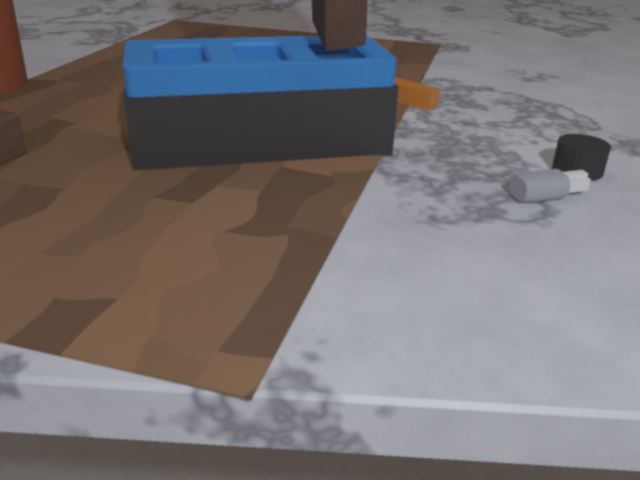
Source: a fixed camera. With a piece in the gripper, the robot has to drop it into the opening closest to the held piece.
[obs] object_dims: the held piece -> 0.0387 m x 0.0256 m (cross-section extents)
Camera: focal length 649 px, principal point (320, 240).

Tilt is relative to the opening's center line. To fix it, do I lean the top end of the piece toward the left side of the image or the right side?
Right side
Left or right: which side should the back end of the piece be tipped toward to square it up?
Right
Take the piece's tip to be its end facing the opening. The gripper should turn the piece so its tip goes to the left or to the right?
So the tip goes to the left.
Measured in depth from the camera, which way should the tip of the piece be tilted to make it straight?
Toward the camera
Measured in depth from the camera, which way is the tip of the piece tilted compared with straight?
Away from the camera
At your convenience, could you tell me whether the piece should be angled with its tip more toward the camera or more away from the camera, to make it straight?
Toward
